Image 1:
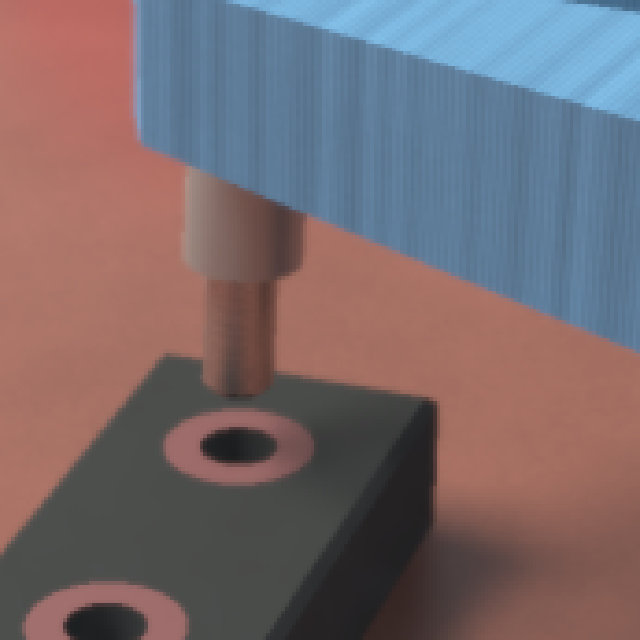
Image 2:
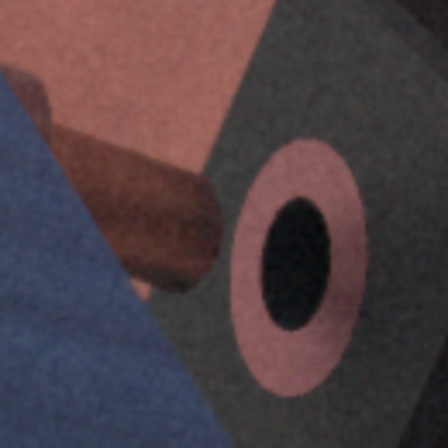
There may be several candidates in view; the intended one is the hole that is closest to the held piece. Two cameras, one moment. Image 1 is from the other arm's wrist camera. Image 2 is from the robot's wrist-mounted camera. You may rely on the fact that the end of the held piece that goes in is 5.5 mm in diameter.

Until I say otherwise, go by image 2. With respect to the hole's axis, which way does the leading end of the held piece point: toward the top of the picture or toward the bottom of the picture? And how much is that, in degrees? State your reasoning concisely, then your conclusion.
Leading end at (200, 237)
10 mm back along its center line: (21, 175)
If it were straight, that would be at (16, 182)
The difference has a component of 8.1 px toward the top of the picture
At about 22.73 px/mm, that's 8.1 / 22.73 = 0.4 mm
Its back end leans asin(0.4 / 10) = 2° that way, so its leading end points toward the bottom of the picture
So: 2 degrees down
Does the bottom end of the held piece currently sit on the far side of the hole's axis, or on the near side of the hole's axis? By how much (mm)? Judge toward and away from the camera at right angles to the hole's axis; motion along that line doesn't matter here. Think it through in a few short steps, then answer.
Image 2: leading end at (200, 237), hole at (295, 263)
Image 1: leading end at (237, 388), hole at (238, 446)
Let g be the gap along the axis, d the offset away from image 2's camera, and s the offset downward in image 2
s ≈ 0.1 mm
In image 2 it looks 4.5 mm out along the axis: 0.84 g + 0.54 d = 4.5
In image 1 it looks -0.1 mm across the axis (right is positive): -0.99 d + 0.11 s = -0.1
Solving: g = 5.3 mm, d = 0.1 mm
So: 0.1 mm to the far side
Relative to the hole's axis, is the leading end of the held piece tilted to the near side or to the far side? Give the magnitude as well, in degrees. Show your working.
Leading end at (200, 237)
10 mm back along its center line: (21, 175)
If it were straight, that would be at (16, 182)
The difference has a component of 3.5 px to the near side
At about 8.75 px/mm, that's 3.5 / 8.75 = 0.4 mm
Its back end leans asin(0.4 / 10) = 2° that way, so its leading end points to the far side
So: 2 degrees to the far side
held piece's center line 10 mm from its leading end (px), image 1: (243, 269)
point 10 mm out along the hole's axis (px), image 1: (239, 333)
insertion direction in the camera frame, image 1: [0.04, 0.84, 0.54]
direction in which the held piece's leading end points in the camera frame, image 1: [0.00, 0.86, 0.51]
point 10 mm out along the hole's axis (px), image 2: (115, 209)
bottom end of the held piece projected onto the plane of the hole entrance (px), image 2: (293, 265)
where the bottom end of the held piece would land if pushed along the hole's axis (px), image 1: (237, 447)
